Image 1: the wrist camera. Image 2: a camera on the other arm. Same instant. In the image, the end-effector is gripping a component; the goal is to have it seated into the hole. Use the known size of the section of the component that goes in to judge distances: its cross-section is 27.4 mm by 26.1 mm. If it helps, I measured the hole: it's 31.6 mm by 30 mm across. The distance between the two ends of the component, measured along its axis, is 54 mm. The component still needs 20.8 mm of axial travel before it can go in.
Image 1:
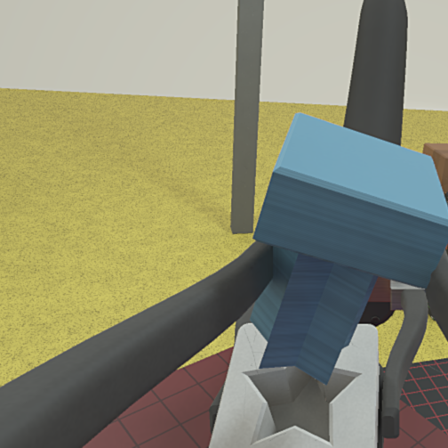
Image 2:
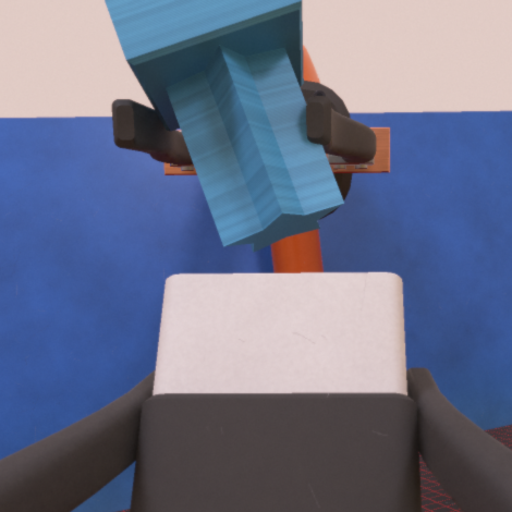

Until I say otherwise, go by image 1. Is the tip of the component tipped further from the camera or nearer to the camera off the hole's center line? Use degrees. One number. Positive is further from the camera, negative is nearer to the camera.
-11

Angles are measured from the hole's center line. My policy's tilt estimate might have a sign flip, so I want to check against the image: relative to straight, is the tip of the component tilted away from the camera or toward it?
The tip is tilted toward the camera.

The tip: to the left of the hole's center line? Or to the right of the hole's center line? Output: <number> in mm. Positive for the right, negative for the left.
3

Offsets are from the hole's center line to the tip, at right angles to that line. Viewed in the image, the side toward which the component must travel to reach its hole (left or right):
Left

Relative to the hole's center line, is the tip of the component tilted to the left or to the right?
left

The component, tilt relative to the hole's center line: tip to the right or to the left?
left

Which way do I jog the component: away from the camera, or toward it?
toward

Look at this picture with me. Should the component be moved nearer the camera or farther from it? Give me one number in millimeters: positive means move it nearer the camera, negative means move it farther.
+2 mm
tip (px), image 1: (298, 344)
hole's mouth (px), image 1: (299, 391)
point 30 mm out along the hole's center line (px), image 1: (284, 332)
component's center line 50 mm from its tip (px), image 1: (361, 176)
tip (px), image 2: (285, 229)
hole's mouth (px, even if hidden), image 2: (291, 320)
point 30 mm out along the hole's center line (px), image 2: (295, 199)
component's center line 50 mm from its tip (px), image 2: (208, 25)
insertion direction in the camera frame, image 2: [0.00, 0.92, -0.39]
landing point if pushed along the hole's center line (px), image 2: (282, 316)
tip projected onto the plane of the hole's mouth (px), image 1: (306, 383)

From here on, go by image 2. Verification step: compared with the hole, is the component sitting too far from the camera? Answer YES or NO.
NO

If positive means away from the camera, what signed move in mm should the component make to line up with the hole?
+2 mm

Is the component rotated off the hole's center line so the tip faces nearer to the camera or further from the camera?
further

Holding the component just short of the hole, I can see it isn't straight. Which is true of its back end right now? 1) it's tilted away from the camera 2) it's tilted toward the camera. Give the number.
2

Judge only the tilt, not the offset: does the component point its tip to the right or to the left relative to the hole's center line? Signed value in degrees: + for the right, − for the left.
22

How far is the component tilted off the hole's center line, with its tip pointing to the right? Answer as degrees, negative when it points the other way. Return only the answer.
22
